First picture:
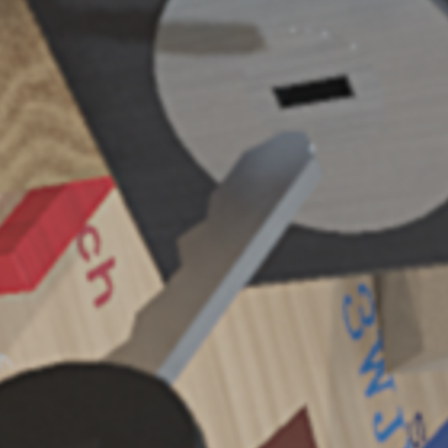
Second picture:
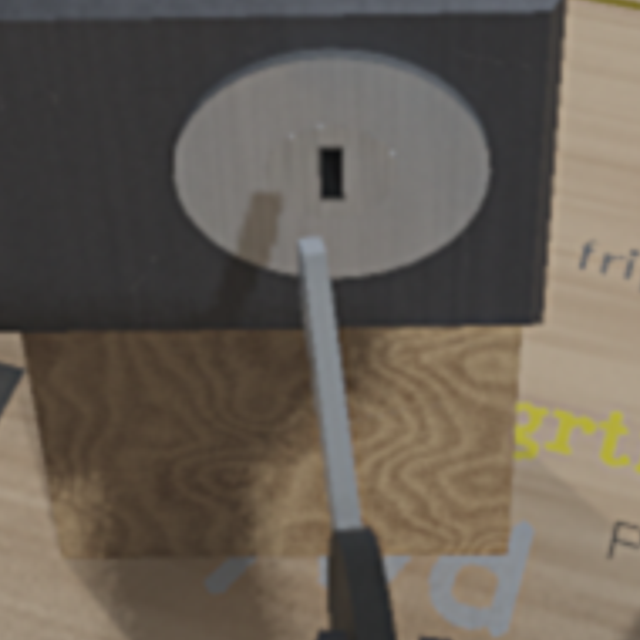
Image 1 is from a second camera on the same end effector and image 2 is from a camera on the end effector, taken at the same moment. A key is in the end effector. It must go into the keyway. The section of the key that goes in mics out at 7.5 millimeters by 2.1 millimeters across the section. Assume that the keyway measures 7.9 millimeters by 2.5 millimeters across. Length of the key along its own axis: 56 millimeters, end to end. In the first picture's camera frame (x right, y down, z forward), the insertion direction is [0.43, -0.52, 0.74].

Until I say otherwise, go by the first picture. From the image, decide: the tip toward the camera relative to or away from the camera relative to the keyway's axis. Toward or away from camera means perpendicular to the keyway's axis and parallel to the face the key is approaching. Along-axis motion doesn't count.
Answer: Toward
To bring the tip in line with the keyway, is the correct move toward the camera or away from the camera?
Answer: Away
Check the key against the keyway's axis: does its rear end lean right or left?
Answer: Left
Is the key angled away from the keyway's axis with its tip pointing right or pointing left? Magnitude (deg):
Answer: Right, 5 deg
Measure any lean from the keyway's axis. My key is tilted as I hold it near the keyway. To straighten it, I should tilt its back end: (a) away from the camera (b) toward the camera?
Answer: b
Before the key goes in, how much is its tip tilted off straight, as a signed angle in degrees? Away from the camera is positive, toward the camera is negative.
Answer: -15°
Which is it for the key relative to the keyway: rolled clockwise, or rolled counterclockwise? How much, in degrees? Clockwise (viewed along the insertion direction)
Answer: Clockwise, 3 deg
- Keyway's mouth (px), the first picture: [313, 92]
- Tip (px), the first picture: [299, 140]
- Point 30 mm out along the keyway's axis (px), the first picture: [197, 286]
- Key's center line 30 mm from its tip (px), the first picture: [114, 392]
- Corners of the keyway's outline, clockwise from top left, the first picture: [270, 87], [346, 73], [356, 96], [280, 109]
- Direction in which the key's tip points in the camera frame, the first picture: [0.56, -0.63, 0.54]
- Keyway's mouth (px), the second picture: [331, 173]
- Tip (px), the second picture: [309, 243]
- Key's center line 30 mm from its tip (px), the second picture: [349, 561]
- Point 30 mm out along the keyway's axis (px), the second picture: [333, 424]
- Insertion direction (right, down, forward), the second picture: [0.01, -0.62, 0.79]
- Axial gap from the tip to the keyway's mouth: 12.5 mm
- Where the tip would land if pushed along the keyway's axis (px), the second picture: [309, 147]
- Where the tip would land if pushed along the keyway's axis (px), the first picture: [342, 65]
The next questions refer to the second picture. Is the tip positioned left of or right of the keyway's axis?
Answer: Left
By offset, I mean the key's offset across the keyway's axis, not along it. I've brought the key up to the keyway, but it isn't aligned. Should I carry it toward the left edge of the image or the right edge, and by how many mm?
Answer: The right edge, 2.2 mm
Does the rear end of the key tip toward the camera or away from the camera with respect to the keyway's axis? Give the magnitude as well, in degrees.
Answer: Away, 14 deg
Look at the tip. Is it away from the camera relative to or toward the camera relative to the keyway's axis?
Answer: Toward
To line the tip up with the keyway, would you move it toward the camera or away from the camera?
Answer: Away
